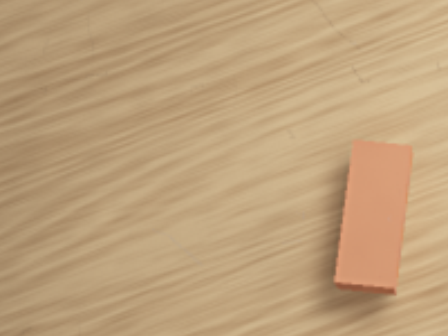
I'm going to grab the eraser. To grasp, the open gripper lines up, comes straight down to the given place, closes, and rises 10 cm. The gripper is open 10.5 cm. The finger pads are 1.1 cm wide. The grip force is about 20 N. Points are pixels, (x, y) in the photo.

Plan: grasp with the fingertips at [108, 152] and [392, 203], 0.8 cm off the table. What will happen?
A finger hits the eraser on the way in.
